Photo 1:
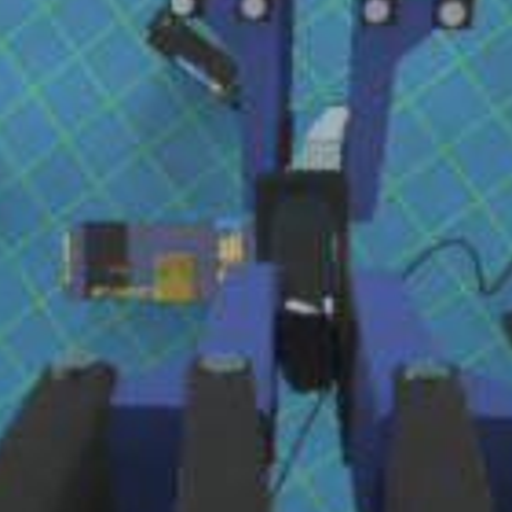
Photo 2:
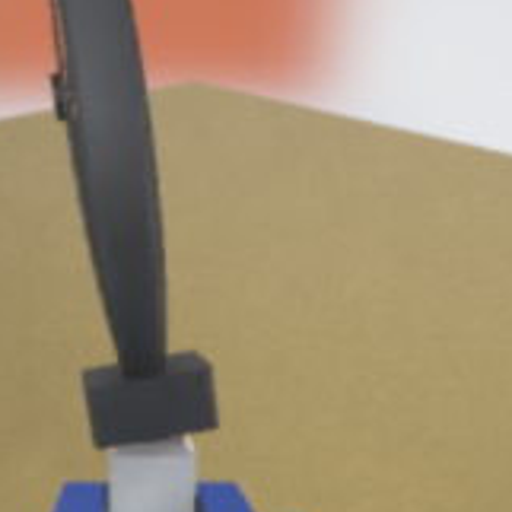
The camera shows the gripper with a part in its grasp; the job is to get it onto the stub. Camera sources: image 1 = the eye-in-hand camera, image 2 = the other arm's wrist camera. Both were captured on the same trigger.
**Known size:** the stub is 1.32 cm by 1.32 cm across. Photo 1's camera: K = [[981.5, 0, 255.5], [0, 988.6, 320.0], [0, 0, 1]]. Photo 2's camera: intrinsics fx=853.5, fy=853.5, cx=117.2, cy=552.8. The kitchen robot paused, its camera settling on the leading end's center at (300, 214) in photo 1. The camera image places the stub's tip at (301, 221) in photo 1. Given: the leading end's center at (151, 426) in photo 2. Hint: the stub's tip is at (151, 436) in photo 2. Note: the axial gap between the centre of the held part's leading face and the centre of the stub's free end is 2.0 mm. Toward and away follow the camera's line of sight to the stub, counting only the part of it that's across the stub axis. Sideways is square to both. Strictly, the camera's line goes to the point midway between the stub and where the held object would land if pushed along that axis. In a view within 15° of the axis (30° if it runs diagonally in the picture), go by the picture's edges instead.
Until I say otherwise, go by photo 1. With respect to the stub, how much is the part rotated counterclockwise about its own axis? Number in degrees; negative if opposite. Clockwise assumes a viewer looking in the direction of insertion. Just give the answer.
4

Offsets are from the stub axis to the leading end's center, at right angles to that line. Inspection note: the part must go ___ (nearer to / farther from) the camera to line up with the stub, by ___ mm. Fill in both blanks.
Farther from, 1.8 mm

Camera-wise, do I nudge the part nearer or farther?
farther

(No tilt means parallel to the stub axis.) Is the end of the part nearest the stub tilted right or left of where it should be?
left

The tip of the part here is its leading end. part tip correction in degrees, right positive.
8
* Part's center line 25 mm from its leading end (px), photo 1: (303, 249)
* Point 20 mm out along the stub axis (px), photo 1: (286, 246)
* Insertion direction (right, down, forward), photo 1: [0.19, -0.34, 0.92]
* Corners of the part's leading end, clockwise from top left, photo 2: (90, 423), (201, 404), (221, 429), (94, 451)
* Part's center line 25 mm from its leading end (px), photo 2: (126, 259)
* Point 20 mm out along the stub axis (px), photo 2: (153, 306)
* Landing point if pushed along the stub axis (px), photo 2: (151, 439)
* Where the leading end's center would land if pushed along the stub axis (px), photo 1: (302, 212)

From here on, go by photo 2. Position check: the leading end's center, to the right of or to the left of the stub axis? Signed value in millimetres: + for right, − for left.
0.0
